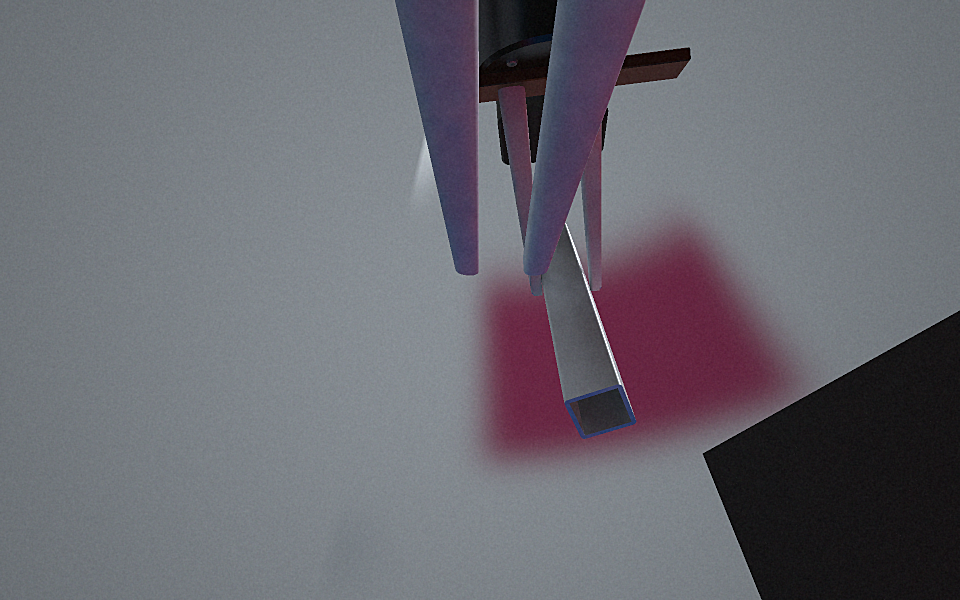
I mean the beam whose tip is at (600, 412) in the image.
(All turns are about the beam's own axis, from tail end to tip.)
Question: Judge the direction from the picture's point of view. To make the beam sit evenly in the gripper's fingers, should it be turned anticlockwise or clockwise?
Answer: Clockwise
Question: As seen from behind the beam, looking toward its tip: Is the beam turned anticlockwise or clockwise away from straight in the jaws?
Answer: Clockwise
